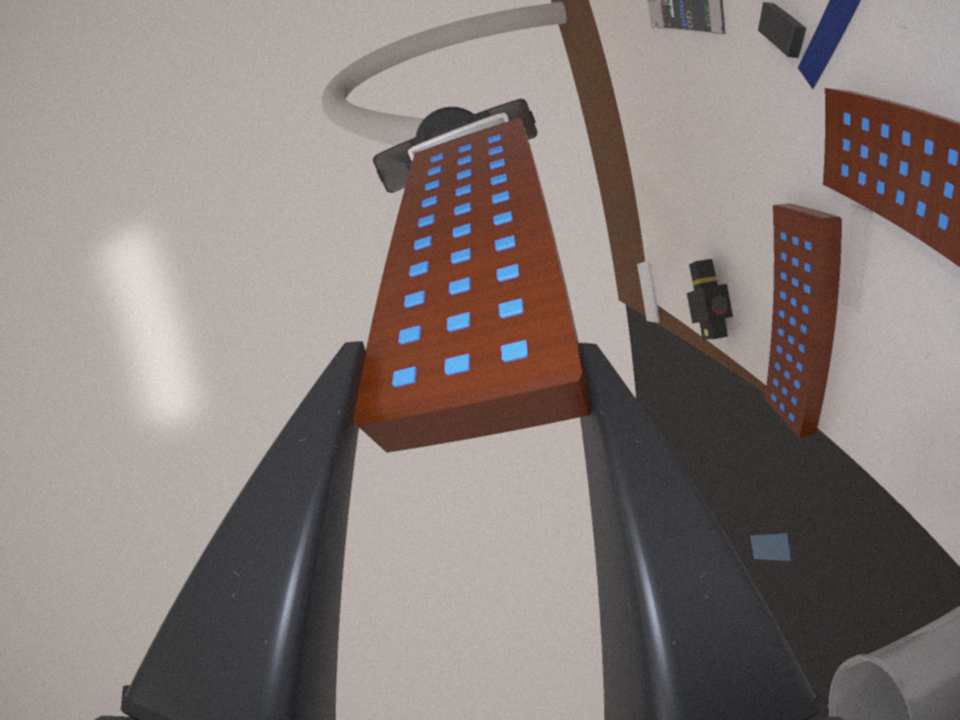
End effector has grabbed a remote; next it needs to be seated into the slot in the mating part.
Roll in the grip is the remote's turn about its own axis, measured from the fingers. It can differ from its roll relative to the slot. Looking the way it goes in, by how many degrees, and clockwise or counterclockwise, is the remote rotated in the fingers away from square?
It's rotated 21° counterclockwise away from square.
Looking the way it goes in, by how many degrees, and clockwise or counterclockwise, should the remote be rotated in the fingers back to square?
It should be rotated 21° clockwise back to square.
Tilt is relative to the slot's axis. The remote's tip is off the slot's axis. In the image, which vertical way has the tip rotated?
Up
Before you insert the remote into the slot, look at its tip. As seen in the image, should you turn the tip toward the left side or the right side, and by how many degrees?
The left side, 4 degrees
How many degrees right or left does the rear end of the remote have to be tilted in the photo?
4° right.
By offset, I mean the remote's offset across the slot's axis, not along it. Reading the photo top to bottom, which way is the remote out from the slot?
Toward the top
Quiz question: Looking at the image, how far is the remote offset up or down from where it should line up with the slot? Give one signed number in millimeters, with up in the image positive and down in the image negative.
+3.5 mm
